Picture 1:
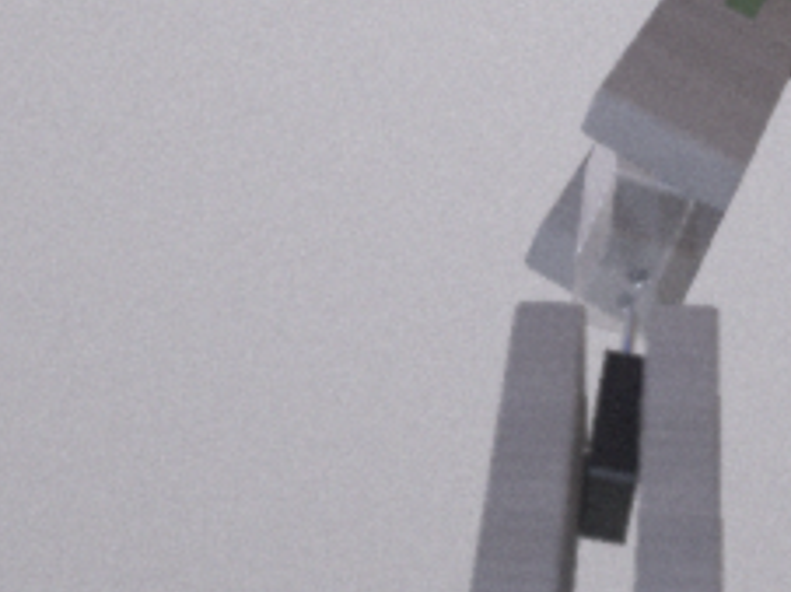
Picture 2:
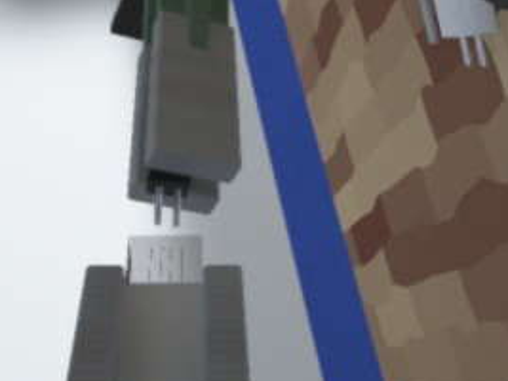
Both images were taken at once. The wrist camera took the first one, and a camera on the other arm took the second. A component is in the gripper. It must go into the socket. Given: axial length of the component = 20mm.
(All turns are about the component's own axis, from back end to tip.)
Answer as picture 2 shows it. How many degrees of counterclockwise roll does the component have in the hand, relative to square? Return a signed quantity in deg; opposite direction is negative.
8
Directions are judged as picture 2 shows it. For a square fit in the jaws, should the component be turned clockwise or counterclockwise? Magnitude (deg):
clockwise, 8 degrees
